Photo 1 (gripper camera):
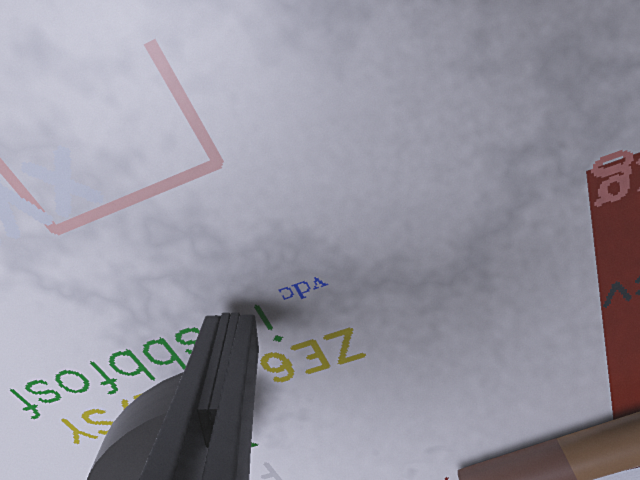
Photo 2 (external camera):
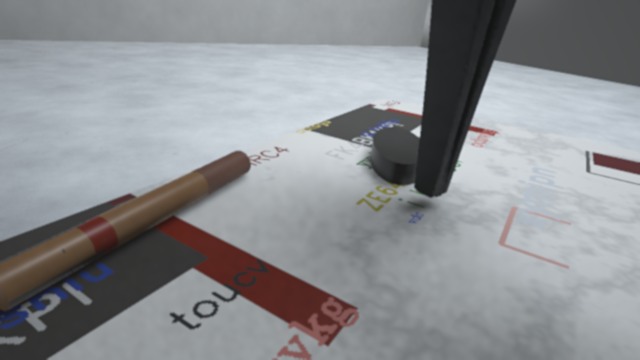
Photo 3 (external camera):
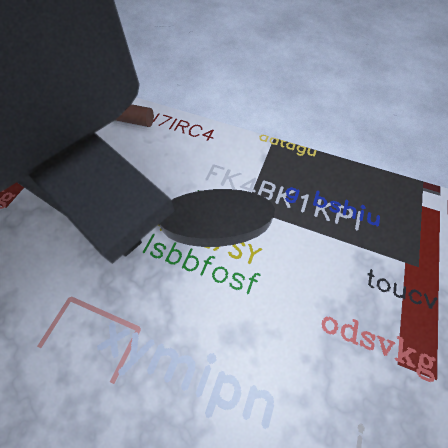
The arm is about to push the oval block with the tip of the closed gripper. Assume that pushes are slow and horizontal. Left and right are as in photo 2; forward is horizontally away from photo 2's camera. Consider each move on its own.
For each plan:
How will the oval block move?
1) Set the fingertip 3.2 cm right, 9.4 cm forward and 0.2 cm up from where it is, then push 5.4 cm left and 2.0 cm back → It slides, and turns counterclockwise by about 45° (seen from above).
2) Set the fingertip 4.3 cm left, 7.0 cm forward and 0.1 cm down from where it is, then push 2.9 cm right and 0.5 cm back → It slides along with almost no turn.
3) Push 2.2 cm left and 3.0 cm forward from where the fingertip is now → It slides, and turns clockwise by about 15° (seen from above).
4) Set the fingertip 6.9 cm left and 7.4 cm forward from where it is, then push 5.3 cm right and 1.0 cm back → It slides along with almost no turn.
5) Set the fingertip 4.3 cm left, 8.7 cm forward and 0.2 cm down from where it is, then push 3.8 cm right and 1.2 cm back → It slides, and turns clockwise by about 35° (seen from above).
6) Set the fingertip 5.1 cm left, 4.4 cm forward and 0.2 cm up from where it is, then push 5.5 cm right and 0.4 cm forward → It slides, and turns counterclockwise by about 45° (seen from above).
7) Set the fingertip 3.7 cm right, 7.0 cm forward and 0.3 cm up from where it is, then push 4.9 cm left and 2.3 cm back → It slides, and turns clockwise by about 40° (seen from above).
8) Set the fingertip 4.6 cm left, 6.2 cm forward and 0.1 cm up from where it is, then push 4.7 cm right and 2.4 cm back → It slides, and turns counterclockwise by about 45° (seen from above).
